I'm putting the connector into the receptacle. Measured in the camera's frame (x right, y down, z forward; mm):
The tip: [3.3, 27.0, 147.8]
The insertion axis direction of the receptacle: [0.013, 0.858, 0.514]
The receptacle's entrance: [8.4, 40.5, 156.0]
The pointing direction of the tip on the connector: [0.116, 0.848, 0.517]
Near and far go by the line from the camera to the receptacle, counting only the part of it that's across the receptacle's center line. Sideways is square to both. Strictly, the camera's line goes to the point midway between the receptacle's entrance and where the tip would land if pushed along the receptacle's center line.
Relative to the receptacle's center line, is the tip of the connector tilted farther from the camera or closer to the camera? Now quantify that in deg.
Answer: Farther, 1 degree
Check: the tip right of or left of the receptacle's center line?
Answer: Left
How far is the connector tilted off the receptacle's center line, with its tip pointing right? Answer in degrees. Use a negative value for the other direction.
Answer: 6
